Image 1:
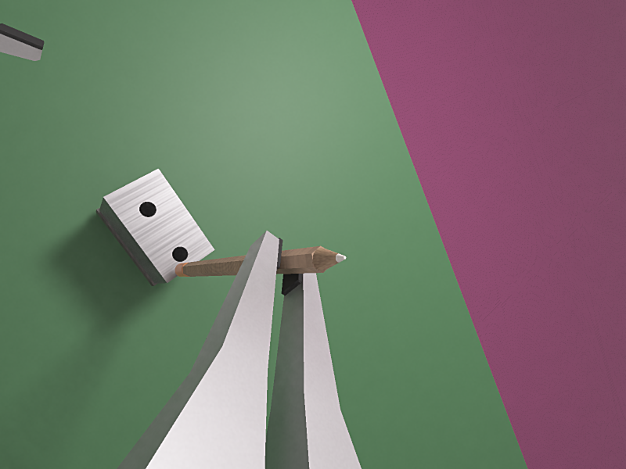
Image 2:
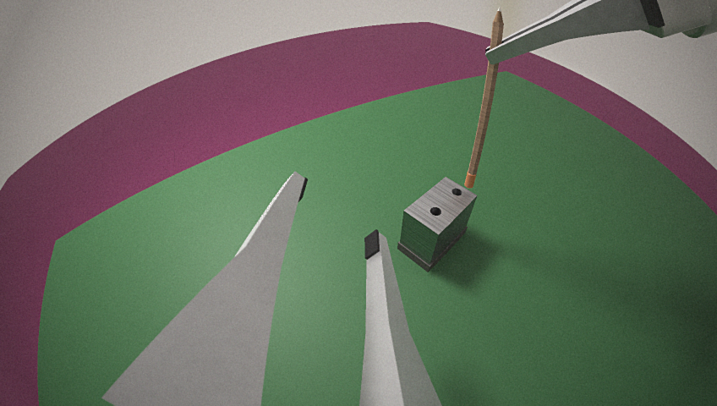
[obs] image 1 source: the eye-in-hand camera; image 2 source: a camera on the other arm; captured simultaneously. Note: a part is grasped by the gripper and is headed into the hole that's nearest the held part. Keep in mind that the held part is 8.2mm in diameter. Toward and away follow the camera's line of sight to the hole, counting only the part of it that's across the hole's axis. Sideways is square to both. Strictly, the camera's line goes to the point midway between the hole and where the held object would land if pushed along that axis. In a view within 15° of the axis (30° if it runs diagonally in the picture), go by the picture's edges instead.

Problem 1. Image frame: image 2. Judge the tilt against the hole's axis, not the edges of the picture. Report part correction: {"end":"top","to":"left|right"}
{"end":"top","to":"right"}
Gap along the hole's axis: 6.1 mm
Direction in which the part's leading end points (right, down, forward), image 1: [-0.59, 0.10, 0.80]
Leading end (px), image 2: (468, 186)
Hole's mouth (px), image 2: (456, 192)

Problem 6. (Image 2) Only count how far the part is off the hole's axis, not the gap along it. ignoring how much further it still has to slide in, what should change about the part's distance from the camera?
make it closer

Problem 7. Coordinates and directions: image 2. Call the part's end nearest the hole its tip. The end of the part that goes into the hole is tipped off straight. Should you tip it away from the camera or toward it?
away

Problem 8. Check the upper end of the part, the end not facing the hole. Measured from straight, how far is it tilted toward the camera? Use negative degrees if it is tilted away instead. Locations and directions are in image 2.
-4°
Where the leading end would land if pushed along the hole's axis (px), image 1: (178, 270)
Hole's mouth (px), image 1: (180, 254)
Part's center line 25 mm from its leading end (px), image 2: (474, 162)
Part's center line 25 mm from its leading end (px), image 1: (195, 268)
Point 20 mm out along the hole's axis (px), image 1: (188, 251)
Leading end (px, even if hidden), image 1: (181, 270)
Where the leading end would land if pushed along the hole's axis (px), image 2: (467, 191)

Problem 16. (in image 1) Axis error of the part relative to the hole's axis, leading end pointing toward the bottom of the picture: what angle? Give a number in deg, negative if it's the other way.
-1
